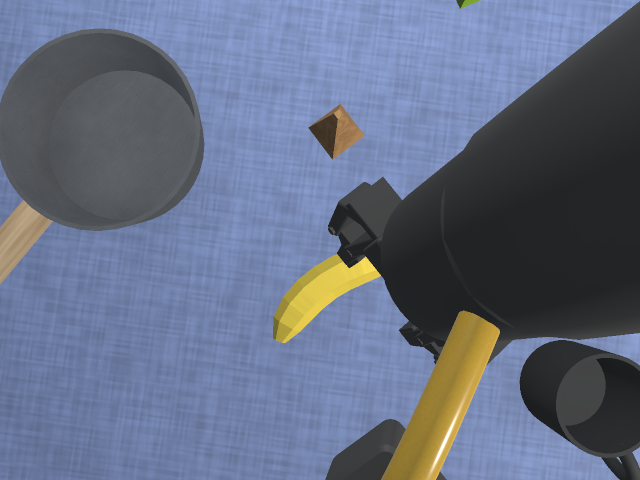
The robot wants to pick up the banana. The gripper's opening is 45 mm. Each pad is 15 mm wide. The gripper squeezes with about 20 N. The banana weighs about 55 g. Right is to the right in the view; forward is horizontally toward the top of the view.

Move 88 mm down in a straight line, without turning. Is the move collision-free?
Yes
